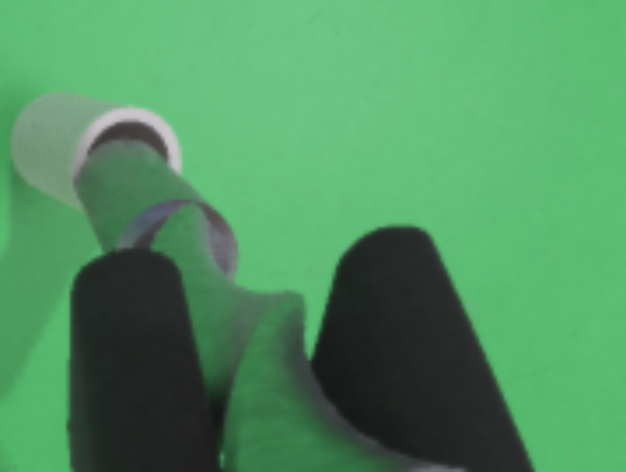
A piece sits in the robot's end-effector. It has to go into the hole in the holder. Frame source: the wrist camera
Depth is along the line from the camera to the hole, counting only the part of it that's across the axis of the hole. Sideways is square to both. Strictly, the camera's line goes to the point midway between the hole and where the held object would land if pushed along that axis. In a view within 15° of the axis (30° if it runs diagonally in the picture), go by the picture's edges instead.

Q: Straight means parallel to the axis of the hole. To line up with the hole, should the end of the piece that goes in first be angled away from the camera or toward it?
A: toward

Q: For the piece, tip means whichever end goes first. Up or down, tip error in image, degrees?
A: Up 7°

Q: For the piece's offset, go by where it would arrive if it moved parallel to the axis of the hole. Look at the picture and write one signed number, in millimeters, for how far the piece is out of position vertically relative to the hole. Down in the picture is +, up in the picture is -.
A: +2.0 mm
